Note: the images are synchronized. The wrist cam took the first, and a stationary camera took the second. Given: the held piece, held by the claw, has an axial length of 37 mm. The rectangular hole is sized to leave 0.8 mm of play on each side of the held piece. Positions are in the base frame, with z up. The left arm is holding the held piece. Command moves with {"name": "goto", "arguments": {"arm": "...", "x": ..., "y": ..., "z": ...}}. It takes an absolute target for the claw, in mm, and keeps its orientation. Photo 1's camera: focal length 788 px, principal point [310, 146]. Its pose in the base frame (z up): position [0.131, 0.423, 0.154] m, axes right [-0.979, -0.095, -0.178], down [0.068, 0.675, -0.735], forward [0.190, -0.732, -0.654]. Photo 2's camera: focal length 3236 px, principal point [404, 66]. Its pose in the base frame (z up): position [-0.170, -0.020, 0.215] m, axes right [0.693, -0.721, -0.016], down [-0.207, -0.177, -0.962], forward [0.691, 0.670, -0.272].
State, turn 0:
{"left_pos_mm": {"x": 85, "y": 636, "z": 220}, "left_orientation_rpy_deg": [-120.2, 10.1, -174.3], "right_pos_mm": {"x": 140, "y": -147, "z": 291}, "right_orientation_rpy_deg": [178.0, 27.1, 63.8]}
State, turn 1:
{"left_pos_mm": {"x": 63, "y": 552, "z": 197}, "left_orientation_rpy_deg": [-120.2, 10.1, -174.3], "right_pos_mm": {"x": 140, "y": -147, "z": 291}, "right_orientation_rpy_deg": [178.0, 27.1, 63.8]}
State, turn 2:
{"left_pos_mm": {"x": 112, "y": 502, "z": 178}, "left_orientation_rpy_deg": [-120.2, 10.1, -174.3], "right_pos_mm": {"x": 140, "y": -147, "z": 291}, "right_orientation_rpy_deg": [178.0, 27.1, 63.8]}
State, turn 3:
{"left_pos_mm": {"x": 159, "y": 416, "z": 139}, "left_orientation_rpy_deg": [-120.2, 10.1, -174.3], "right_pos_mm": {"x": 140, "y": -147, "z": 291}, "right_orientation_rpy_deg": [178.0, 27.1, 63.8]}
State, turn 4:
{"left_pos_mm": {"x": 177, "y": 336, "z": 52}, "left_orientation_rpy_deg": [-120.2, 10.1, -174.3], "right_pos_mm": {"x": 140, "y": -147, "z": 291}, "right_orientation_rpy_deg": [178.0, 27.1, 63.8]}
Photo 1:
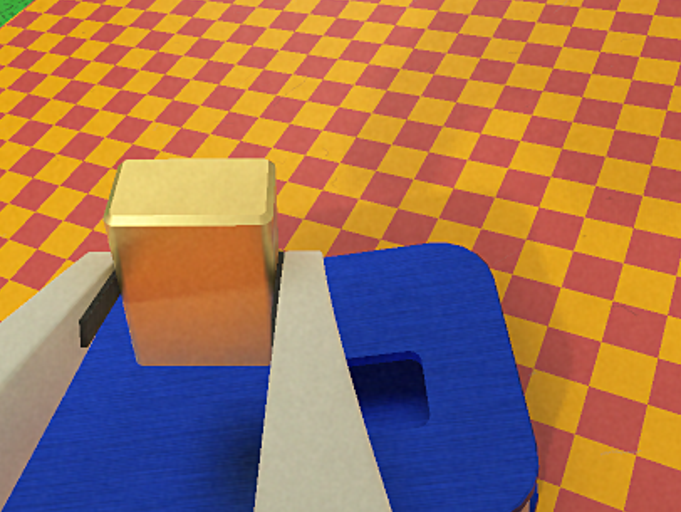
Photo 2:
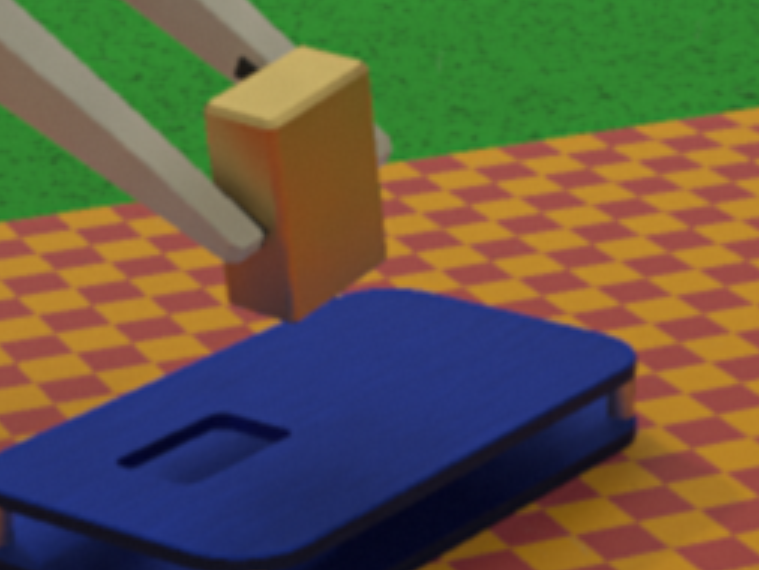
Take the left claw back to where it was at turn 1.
{"name": "goto", "arguments": {"arm": "left", "x": 63, "y": 552, "z": 197}}
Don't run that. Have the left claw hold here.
{"name": "goto", "arguments": {"arm": "left", "x": 177, "y": 336, "z": 52}}
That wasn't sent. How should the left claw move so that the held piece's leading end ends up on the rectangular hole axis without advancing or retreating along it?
{"name": "goto", "arguments": {"arm": "left", "x": 153, "y": 336, "z": 52}}
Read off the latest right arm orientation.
[178.0, 27.1, 63.8]
